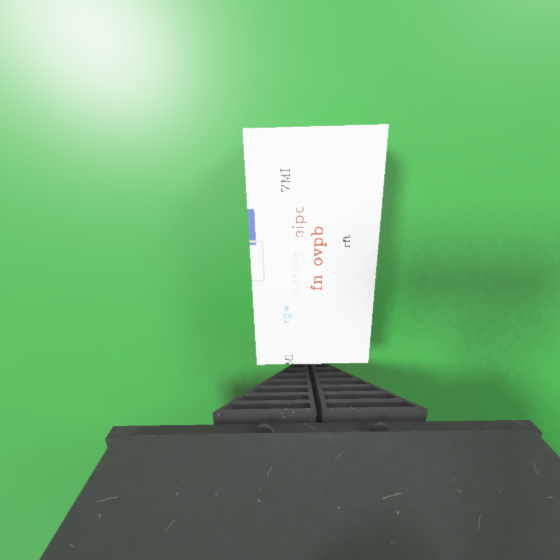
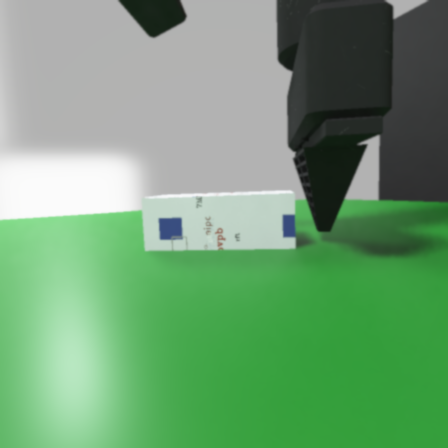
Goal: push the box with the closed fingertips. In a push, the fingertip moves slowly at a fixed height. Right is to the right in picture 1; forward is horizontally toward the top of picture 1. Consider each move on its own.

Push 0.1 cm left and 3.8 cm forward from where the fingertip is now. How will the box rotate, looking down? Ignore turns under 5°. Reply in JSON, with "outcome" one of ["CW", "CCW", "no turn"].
{"outcome": "no turn"}

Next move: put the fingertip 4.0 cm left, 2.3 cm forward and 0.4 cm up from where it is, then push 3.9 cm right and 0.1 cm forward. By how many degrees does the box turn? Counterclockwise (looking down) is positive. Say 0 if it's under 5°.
38

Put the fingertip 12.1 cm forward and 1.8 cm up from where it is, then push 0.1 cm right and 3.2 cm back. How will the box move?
It slides along with almost no turn.

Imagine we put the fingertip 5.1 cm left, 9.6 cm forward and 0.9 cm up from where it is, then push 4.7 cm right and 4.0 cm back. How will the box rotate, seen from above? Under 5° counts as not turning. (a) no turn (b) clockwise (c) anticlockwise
b

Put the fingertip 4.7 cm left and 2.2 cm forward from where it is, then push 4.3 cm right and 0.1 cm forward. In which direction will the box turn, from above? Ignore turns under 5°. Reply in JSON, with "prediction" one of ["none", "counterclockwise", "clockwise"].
{"prediction": "counterclockwise"}

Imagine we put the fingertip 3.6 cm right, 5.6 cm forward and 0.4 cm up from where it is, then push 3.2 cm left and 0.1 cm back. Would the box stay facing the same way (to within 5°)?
Yes

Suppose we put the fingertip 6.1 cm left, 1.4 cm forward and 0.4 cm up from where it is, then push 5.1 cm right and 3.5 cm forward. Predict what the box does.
It slides, and turns counterclockwise by about 15° (seen from above).

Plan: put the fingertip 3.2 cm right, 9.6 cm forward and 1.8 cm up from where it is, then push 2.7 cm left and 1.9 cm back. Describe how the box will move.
It slides, and turns counterclockwise by about 20° (seen from above).

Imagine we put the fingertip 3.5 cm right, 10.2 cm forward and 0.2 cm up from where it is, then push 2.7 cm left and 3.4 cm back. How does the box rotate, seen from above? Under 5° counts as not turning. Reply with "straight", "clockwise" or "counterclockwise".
counterclockwise

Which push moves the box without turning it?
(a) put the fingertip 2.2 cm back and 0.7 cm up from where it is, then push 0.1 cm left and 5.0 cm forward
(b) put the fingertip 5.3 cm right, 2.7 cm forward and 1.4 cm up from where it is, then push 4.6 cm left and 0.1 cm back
(a)
